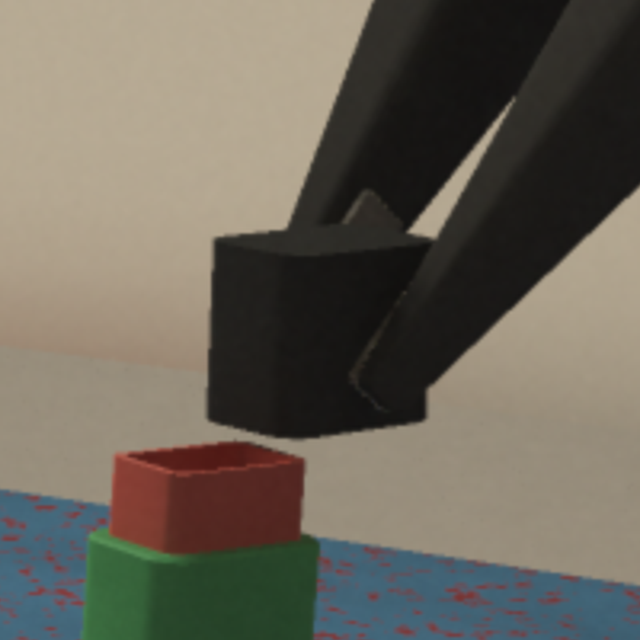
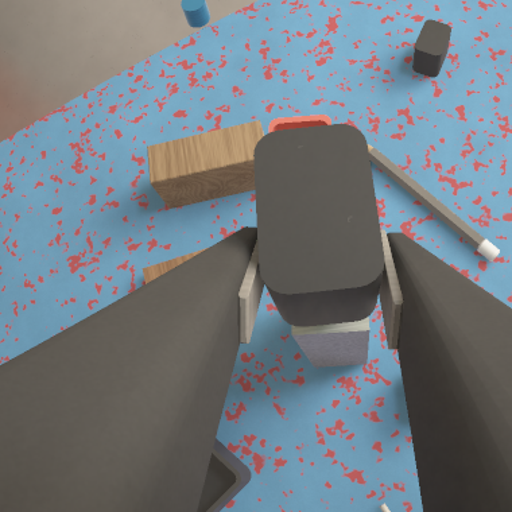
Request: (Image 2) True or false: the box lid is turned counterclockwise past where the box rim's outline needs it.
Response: True

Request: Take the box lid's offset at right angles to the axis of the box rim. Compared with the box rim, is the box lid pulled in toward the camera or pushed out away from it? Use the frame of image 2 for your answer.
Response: Pulled in

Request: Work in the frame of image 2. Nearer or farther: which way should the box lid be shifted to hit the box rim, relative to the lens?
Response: Farther

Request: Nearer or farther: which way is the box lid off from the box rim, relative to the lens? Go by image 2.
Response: Nearer

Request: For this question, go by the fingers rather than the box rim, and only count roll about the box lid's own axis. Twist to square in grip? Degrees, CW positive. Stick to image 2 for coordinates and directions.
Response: +8°
